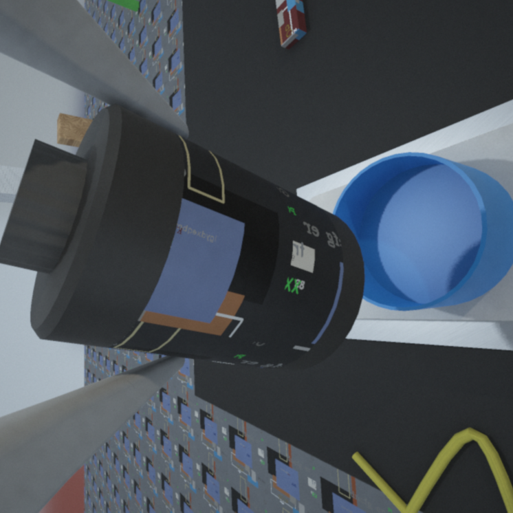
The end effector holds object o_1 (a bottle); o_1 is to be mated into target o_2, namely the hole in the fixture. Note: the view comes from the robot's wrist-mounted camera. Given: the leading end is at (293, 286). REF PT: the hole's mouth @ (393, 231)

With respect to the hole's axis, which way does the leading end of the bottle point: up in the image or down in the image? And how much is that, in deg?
Down, 14 degrees

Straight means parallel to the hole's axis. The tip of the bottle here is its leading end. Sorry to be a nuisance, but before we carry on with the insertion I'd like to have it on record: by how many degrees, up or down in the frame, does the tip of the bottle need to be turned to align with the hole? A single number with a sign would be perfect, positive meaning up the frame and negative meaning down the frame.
+14°

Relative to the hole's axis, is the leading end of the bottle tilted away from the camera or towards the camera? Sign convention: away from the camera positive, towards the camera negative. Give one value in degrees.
0

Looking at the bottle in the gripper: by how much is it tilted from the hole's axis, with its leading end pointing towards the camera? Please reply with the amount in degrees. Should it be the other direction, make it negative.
0

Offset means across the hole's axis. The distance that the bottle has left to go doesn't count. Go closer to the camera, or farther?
Closer.

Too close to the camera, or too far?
Too far.
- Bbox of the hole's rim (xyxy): [331, 155, 481, 306]
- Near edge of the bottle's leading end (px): (361, 295)
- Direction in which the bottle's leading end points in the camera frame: [0.82, 0.27, 0.51]
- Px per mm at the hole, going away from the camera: 2.0
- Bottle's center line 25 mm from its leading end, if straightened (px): (241, 289)
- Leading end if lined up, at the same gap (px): (297, 223)
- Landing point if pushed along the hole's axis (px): (389, 282)
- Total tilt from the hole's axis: 14 degrees
